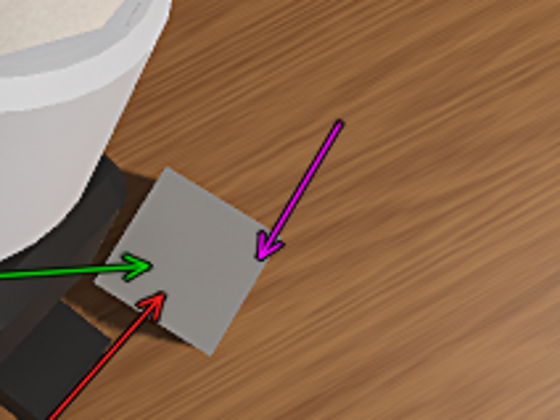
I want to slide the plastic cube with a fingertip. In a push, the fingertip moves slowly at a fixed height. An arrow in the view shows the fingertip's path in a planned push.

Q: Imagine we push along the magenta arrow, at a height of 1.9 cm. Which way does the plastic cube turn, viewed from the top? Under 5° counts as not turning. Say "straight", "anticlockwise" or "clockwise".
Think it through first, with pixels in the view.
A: The push goes from (339, 123) to (260, 257).
In the view, it goes mostly down.
The center of mass is at (189, 262).
The push's line passes right of the center of mass.
Pushing down, right of the center of mass, turns it clockwise.
Answer: clockwise
